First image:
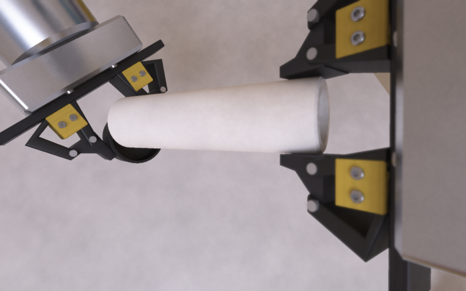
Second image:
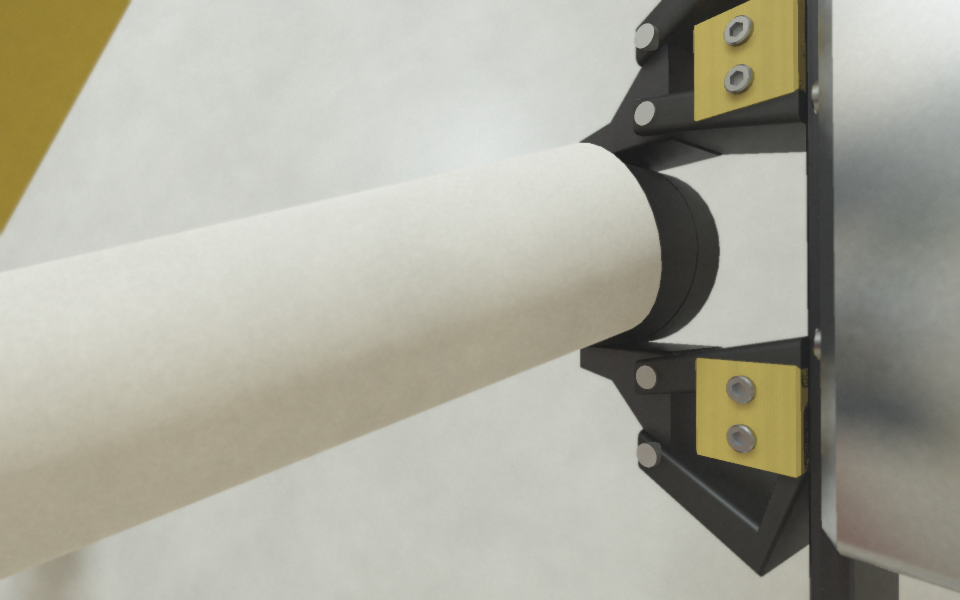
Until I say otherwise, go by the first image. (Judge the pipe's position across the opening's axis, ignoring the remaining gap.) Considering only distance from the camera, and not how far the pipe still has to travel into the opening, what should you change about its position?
Move it farther from the camera

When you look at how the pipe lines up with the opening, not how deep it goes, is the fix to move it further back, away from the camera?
Yes

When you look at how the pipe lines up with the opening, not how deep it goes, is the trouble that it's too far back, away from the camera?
No

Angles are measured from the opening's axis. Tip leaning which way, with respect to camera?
Toward the camera.

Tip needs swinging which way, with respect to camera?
Away from the camera.

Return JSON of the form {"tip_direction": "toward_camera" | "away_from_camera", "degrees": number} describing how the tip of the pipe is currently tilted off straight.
{"tip_direction": "toward_camera", "degrees": 22}

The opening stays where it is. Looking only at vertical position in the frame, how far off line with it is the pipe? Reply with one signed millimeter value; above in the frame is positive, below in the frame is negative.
+11.1 mm

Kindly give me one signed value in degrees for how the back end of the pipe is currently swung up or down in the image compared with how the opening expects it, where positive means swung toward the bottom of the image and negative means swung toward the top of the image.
+4°
